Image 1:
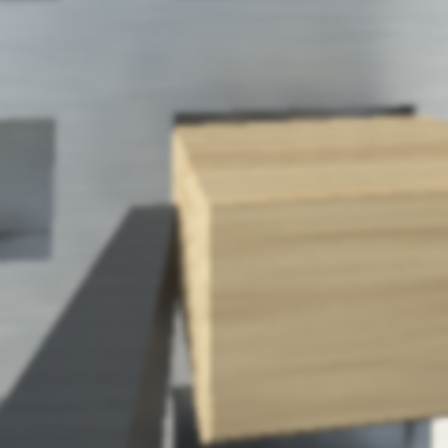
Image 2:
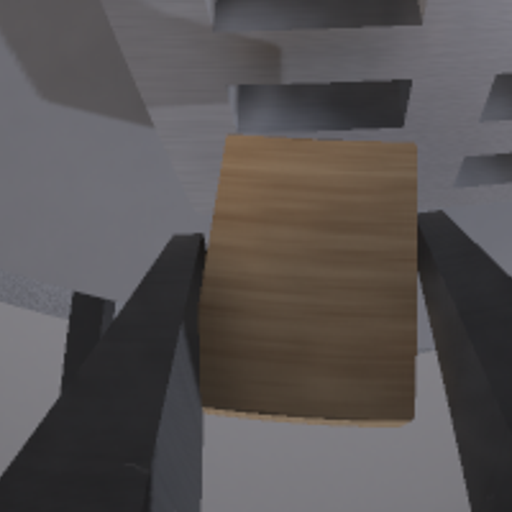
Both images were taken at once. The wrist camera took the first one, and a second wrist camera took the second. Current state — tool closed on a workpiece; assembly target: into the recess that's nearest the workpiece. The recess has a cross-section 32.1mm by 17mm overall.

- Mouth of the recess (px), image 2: (319, 108)

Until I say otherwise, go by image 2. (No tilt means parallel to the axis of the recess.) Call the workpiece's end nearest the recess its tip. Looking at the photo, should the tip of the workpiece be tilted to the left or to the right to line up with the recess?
To the left.

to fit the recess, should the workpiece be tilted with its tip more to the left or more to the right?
left
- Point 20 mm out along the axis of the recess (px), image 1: (313, 205)
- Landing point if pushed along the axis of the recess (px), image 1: (297, 177)
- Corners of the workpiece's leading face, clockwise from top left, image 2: (229, 134), (413, 142), (404, 181), (240, 173)
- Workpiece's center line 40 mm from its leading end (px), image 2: (302, 393)
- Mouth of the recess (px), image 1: (297, 177)
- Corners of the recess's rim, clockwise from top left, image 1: (173, 112), (415, 104), (423, 242), (172, 254)

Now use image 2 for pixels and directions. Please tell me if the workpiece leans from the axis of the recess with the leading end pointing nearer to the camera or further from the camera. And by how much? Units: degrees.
Further, 1.0 deg

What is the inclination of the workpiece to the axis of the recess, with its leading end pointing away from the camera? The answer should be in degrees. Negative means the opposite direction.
1.0
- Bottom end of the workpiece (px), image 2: (321, 160)
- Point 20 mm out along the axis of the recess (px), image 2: (322, 211)
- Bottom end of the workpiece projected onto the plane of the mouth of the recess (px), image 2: (319, 108)

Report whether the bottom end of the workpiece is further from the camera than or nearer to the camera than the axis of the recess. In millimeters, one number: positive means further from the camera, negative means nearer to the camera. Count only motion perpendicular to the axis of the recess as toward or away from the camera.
0
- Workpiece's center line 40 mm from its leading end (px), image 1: (400, 285)
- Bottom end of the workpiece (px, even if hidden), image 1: (305, 191)
